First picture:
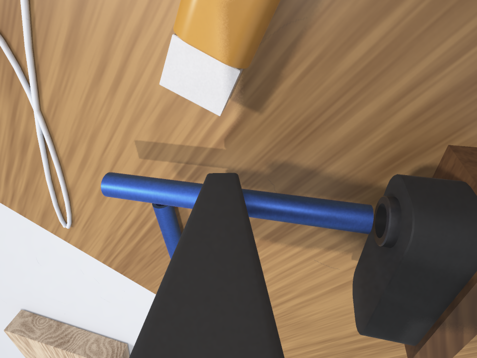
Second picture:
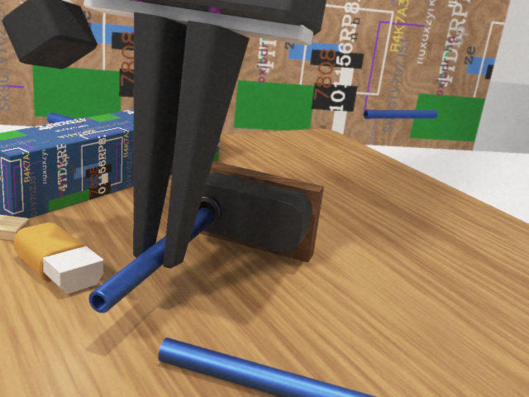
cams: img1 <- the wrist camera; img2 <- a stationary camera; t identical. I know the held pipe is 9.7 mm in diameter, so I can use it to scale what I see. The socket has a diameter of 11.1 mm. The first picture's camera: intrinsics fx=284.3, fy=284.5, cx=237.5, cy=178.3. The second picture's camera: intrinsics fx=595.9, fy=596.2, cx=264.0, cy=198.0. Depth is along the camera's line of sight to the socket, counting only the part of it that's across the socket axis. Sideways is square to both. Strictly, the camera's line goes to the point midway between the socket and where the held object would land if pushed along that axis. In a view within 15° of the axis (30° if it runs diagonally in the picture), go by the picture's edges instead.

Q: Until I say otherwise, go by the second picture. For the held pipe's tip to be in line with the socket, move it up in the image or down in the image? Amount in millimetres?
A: 2.2 mm up

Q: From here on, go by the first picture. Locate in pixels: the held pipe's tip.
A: (369, 219)

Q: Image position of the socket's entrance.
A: (380, 220)

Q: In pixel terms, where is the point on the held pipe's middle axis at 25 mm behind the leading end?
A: (292, 209)

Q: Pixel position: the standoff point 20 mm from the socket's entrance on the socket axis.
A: (316, 211)

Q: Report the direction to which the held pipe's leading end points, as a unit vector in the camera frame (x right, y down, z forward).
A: [0.98, 0.12, -0.18]

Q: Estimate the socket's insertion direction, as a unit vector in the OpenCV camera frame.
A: [0.98, 0.12, -0.18]

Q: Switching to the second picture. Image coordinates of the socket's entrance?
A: (205, 211)

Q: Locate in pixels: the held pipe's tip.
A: (205, 216)

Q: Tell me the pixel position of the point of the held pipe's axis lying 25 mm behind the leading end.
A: (183, 234)

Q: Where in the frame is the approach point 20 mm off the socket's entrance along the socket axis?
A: (188, 224)

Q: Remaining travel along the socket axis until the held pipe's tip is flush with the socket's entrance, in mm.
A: 2.9 mm

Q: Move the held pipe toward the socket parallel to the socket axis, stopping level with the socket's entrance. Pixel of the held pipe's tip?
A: (208, 214)

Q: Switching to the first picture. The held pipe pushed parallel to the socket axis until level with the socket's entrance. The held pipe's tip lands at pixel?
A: (378, 220)

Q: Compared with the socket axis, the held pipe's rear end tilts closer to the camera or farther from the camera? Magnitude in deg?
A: 0°
